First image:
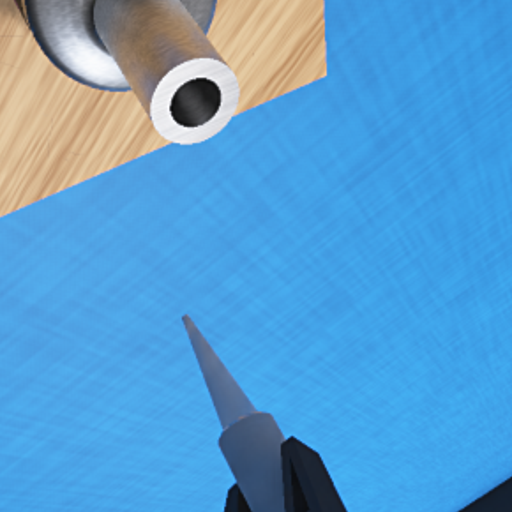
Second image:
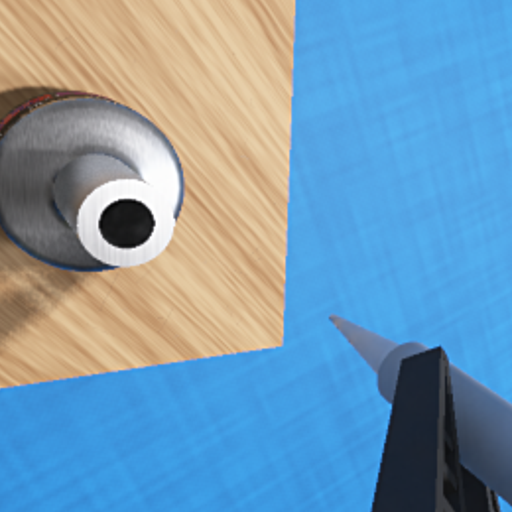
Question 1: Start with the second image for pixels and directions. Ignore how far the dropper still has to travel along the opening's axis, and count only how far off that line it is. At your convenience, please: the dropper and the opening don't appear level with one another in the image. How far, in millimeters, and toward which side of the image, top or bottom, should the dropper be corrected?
Toward the top, 22.1 mm
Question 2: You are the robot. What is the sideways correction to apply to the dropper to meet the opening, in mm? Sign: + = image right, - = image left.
-32.7 mm
